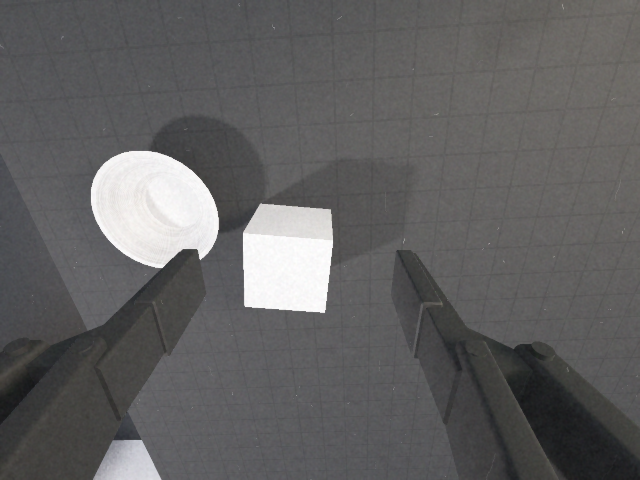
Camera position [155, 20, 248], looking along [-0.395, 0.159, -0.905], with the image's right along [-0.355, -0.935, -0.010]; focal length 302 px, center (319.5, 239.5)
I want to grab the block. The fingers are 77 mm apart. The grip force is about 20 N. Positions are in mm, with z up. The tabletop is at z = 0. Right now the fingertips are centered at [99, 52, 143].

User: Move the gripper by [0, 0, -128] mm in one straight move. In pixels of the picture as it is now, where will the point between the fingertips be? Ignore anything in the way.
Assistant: [310, 187]

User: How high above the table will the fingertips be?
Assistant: 14 mm

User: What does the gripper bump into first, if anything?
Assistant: Nothing
